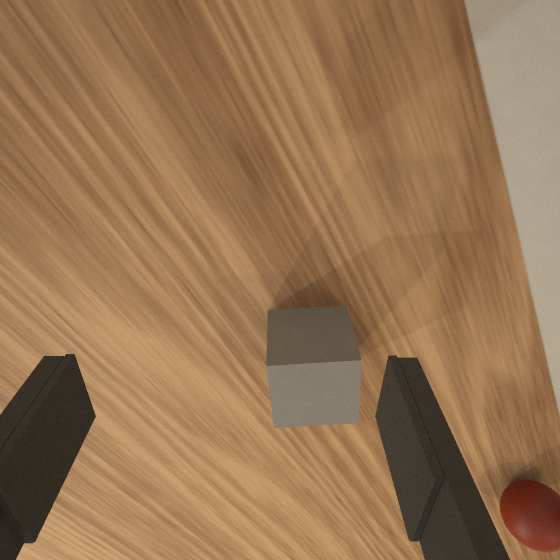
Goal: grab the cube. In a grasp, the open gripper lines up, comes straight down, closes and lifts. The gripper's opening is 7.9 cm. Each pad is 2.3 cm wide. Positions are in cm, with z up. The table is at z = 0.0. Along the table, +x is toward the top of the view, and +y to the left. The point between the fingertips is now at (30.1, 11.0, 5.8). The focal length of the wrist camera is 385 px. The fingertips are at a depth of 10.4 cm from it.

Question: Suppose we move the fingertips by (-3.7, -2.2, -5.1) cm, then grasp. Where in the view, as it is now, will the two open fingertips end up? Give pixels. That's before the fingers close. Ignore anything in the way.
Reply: (210, 356) and (392, 357)

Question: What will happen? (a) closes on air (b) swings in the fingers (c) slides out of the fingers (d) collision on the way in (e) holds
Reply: e

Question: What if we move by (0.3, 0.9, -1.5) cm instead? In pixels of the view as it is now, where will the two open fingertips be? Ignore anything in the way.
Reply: (76, 340) and (341, 341)

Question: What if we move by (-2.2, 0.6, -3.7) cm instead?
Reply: (126, 354) and (335, 355)

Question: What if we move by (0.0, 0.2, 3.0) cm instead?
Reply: (12, 501) and (406, 499)

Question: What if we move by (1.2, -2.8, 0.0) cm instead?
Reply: (186, 351) and (496, 352)

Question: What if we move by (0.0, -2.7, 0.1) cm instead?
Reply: (185, 389) and (481, 389)
